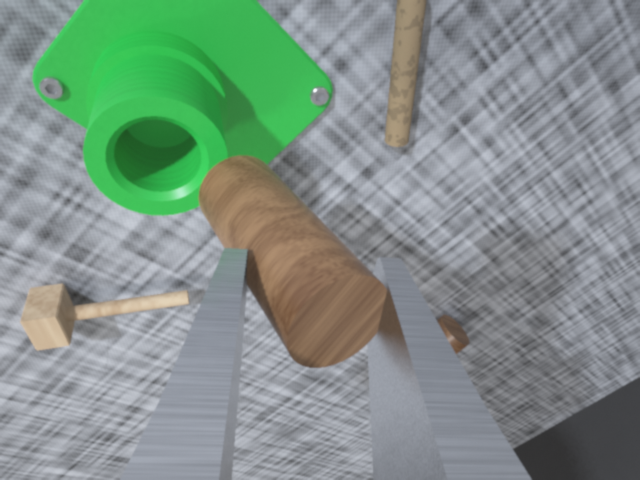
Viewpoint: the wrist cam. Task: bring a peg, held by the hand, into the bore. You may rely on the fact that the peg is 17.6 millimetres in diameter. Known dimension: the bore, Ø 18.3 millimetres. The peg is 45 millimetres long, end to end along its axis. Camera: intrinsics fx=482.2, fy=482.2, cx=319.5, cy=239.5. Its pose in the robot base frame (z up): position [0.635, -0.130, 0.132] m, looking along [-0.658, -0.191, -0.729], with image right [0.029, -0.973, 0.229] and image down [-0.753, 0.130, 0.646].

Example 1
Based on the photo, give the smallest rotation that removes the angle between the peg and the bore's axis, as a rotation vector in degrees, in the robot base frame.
[-14, -6, 0]
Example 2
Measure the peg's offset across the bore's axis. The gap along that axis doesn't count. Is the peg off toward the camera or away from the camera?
away from the camera
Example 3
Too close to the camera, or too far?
Too far.
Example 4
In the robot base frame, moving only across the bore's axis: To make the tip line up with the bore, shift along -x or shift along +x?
+x
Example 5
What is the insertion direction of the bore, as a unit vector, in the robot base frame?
[0.00, 0.00, -1.00]
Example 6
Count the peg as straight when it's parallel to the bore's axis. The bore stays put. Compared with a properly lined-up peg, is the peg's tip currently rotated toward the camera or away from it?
The tip is rotated 7.2° away from the camera.
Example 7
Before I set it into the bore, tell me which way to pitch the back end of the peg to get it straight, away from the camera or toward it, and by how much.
Away from the camera by 7.2°
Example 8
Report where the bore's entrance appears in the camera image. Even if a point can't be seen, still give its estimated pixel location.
[158, 161]
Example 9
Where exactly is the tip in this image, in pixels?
[238, 193]
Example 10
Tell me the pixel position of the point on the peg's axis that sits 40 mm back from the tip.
[325, 304]
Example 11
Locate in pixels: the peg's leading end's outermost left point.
[198, 200]
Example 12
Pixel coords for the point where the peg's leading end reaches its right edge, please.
[275, 186]
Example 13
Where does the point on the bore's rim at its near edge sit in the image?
[153, 123]
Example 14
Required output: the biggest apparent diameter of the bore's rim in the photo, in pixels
88 px
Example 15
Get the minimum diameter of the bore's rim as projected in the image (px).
72 px
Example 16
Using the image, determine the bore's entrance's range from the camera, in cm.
11.2 cm
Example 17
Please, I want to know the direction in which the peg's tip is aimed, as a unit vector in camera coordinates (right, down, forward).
[-0.46, -0.51, 0.72]
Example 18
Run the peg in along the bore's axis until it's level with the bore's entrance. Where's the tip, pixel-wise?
[234, 171]
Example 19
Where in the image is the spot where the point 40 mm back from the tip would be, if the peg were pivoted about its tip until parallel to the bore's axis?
[265, 339]
